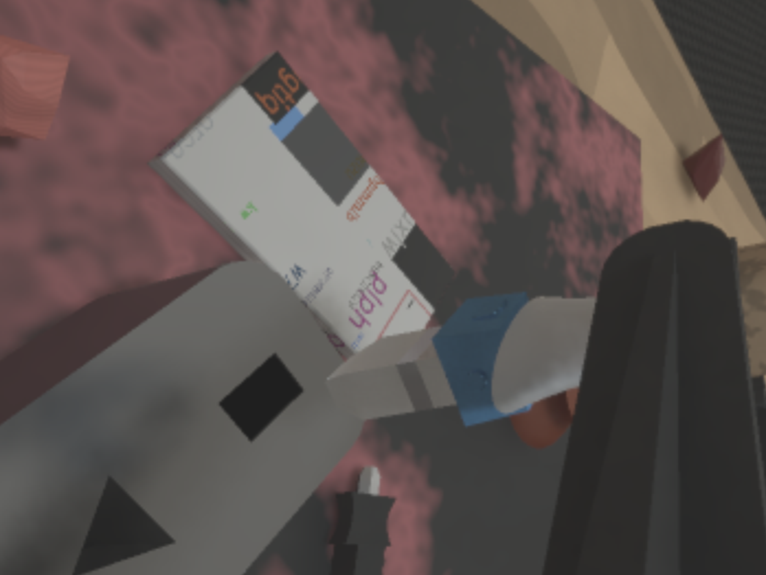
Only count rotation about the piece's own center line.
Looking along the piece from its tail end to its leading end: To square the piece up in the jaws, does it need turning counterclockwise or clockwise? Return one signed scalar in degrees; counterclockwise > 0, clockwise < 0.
19
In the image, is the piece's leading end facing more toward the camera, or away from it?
away
